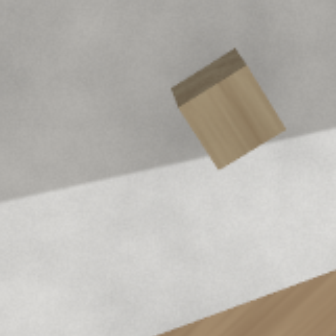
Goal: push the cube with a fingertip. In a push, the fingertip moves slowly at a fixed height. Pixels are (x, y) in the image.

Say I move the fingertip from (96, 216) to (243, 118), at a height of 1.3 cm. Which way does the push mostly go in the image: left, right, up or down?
right

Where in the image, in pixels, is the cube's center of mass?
(227, 108)

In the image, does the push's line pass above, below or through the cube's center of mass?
Below it

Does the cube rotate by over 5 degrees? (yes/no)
yes
